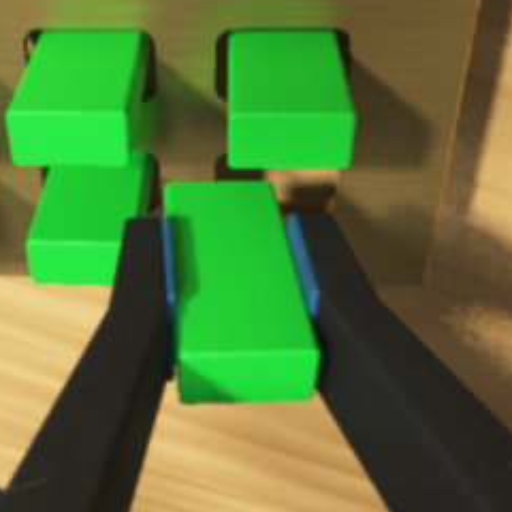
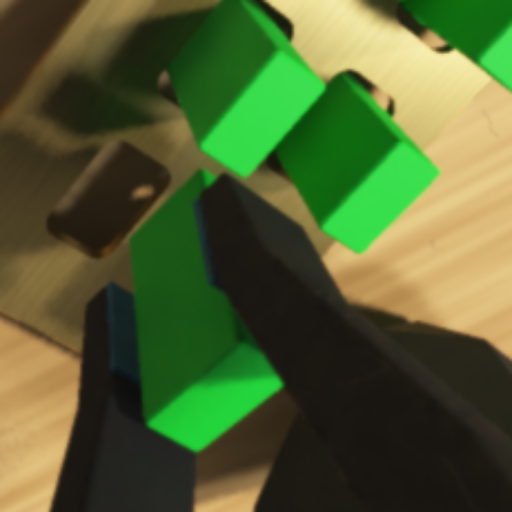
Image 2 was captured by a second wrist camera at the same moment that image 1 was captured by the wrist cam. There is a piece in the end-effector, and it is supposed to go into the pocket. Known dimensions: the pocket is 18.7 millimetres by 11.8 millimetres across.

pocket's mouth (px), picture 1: (275, 184)
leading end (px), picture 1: (217, 204)
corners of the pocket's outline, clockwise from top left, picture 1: (214, 151), (340, 153), (333, 216), (213, 214)
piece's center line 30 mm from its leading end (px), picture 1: (245, 365)
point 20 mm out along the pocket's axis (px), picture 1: (282, 271)
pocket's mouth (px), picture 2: (108, 201)
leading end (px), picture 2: (185, 217)
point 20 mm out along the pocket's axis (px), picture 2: (122, 279)
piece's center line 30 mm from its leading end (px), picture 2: (215, 386)
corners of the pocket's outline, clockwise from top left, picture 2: (114, 133), (178, 174), (102, 264), (38, 228)
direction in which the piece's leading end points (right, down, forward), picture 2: [-0.03, -0.55, 0.83]
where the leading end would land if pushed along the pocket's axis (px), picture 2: (171, 175)
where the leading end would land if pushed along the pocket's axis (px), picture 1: (218, 156)
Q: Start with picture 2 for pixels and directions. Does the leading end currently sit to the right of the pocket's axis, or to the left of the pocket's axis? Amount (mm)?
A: right, 9.9 mm
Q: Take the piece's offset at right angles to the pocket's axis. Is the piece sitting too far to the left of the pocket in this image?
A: No
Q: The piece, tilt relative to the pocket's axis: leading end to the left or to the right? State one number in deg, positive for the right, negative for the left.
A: 5
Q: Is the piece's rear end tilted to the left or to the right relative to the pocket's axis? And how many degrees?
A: left, 5°
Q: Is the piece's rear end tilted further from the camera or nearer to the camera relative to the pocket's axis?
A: further
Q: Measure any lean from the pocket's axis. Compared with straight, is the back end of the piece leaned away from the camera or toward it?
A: Away from the camera
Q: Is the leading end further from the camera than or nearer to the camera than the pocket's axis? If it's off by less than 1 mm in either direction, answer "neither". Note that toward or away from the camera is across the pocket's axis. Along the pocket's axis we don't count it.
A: nearer
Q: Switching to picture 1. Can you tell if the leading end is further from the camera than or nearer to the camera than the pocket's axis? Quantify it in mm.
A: nearer, 5.5 mm
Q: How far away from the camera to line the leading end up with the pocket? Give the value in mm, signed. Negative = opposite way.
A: 5.5
